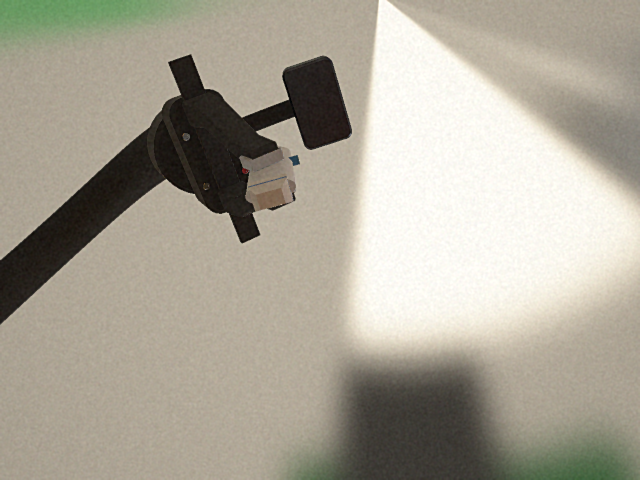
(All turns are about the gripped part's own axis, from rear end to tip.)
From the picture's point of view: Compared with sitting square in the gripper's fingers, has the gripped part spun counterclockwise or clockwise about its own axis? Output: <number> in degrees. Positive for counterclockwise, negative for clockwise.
-3
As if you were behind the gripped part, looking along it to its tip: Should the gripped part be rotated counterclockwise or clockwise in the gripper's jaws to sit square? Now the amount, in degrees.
Clockwise, 3°
